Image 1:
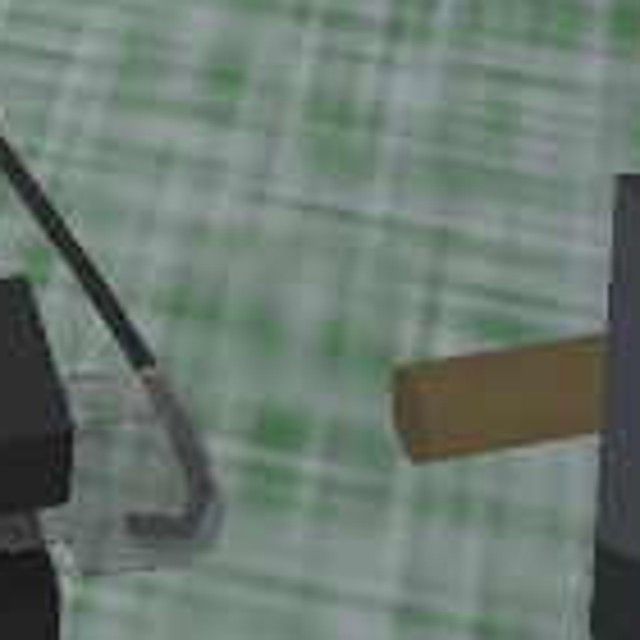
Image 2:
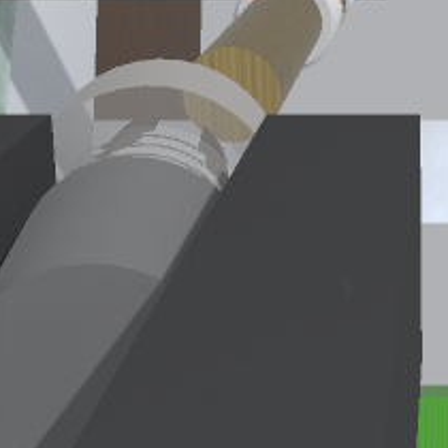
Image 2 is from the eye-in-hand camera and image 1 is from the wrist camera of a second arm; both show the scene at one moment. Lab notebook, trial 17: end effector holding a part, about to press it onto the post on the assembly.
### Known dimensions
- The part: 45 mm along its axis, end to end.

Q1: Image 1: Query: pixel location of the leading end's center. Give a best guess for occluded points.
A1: (173, 466)
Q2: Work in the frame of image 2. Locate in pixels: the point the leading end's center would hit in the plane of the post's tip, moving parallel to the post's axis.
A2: (219, 100)
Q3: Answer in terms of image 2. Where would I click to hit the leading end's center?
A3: (165, 173)
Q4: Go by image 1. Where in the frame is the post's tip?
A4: (408, 415)
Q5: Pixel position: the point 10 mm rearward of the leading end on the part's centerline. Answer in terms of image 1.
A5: (89, 474)
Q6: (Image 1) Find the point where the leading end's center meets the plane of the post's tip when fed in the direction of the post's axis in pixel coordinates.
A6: (408, 427)
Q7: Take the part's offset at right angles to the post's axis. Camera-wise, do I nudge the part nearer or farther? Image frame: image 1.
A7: nearer
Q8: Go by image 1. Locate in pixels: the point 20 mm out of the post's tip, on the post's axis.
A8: (242, 443)
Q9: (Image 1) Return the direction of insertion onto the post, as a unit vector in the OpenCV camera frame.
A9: [0.97, -0.13, 0.19]
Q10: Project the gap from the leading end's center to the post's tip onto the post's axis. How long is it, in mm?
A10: 28.2 mm
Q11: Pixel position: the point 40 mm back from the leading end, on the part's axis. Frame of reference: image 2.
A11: (104, 358)
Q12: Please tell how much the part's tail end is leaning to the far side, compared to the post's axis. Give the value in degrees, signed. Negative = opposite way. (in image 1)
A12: -6.0
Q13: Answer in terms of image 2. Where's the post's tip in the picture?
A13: (231, 95)
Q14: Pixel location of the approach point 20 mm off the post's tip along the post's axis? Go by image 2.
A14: (196, 142)
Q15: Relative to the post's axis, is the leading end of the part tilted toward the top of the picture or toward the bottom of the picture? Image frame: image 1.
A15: Down
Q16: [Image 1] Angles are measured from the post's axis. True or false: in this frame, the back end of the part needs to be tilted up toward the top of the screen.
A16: False
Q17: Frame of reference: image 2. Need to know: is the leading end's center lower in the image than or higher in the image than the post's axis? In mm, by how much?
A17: Lower, 0.6 mm
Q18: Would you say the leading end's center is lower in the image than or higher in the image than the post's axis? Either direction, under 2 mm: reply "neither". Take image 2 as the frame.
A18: neither
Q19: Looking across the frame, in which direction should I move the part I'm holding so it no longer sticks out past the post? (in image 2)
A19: To the right.
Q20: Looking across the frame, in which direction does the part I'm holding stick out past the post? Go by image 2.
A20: To the left.
